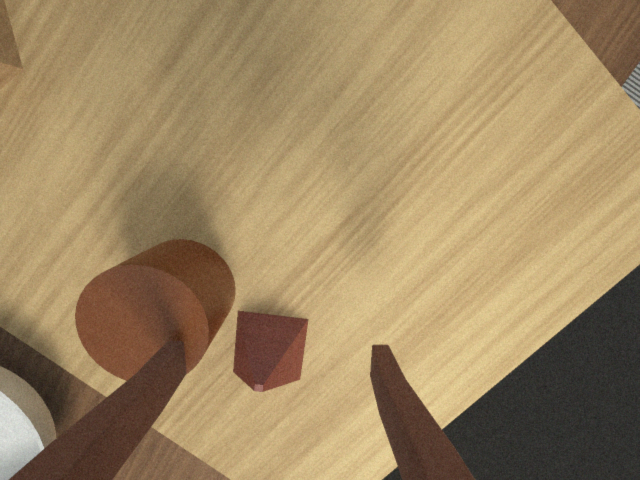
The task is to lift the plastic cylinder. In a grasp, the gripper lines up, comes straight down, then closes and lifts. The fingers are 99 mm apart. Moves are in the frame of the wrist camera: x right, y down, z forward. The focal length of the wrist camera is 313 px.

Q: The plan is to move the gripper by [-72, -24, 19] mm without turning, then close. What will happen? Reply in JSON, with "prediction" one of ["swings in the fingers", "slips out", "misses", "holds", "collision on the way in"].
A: {"prediction": "holds"}

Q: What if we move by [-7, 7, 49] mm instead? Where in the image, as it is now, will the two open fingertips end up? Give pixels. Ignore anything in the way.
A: [206, 341] and [349, 343]

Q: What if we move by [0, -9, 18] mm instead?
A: [198, 330] and [365, 333]

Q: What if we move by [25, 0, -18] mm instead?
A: [222, 372] and [429, 375]
